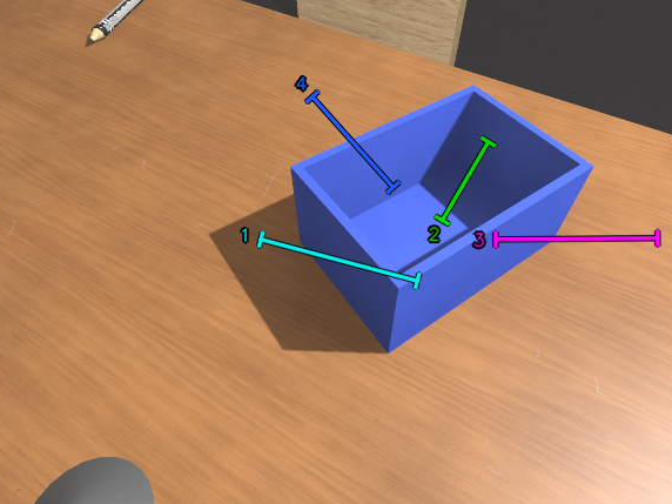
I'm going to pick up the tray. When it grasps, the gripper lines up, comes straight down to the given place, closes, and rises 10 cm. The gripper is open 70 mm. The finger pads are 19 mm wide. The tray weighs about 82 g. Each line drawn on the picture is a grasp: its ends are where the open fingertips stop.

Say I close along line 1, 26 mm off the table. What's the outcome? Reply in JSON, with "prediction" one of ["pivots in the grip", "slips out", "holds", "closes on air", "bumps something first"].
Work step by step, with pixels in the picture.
Open fingertips: [260, 239] and [417, 280]
Way in: a finger hits the tray at [421, 262].
Answer: {"prediction": "bumps something first"}
